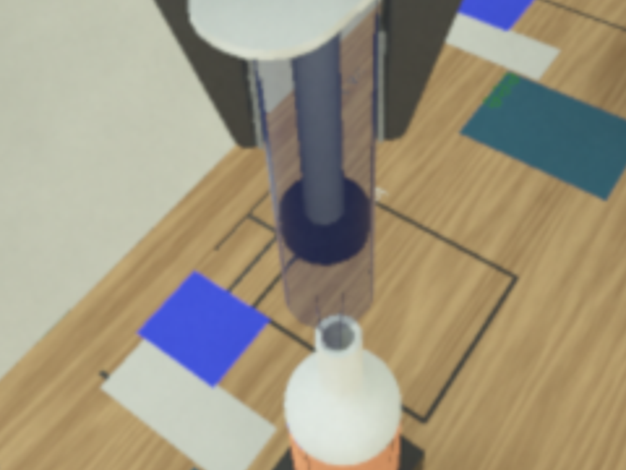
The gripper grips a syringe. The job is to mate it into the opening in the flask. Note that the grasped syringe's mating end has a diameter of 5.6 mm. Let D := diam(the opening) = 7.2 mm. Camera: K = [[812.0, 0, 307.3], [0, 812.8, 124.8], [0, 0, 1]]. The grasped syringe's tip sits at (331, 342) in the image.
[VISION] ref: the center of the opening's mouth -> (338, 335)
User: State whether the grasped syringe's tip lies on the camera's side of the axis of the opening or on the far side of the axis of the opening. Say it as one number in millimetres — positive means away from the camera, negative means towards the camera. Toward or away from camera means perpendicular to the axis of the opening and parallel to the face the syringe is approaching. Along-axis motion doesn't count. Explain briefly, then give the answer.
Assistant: Leading end at (331, 342), opening at (338, 335)
Gap along the axis ≈ 1.0 mm
Pushed straight in, it lands at (331, 344)
Its miss has a component of 8.0 px towards the camera
Scale that way ≈ 4.19 px/mm
Offset = 8.0 / 4.19 = 1.9 mm
Answer: -1.9

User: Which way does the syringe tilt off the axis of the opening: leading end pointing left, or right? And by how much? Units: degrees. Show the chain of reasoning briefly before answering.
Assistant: Leading end at (331, 342)
50 mm back along its center line: (323, 199)
If it were straight, that would be at (321, 204)
The difference has a component of 2.9 px right
At about 5.8 px/mm, that's 2.9 / 5.8 = 0.5 mm
Its top leans asin(0.5 / 50) = 1° that way, so its leading end points left
Answer: left, 1°
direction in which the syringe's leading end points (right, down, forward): [0.05, 0.69, 0.73]
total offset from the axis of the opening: 2.4 mm
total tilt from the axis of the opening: 1°
